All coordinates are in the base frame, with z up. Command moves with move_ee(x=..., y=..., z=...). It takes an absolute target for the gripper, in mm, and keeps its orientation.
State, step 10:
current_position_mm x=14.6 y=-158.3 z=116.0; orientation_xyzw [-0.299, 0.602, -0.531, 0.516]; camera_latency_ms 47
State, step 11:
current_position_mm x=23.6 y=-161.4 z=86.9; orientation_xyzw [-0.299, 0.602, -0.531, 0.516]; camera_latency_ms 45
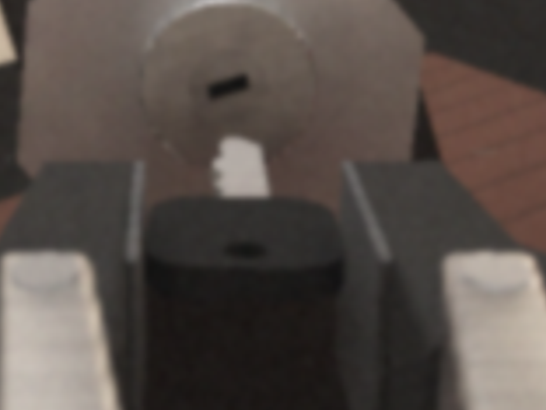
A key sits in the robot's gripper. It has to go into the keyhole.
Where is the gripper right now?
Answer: x=23.6 y=-161.4 z=86.9

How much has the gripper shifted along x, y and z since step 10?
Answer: x=9.0 y=-3.1 z=-29.1

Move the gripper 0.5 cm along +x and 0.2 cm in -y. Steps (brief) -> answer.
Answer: Now at x=23.6 y=-161.4 z=86.9
Move by x=5.0 y=-2.0 z=0.0
x: 23.6 + 5.0 = 28.6
y: -161.4 - 2.0 = -163.4
z: 86.9 + 0.0 = 86.9
Answer: move_ee(x=28.6, y=-163.4, z=86.9)
